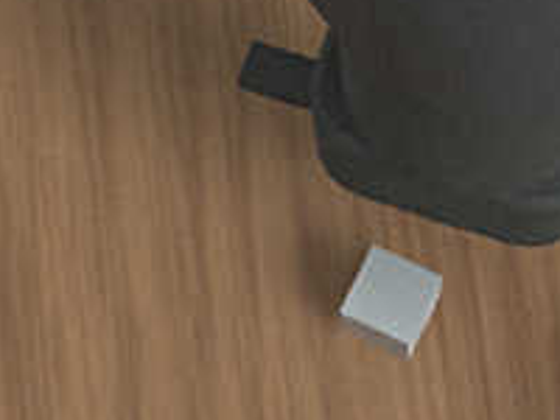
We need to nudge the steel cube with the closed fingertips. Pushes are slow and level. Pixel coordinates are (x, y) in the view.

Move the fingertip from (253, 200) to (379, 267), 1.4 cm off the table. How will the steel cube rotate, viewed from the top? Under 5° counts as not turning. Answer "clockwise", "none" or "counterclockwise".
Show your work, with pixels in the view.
In the view, it goes mostly right.
The center of mass is at (390, 304). Projected to the push's height, it's at (391, 300).
The push's line passes above the center of mass.
Pushing right, above the center of mass, turns it clockwise.
Answer: clockwise
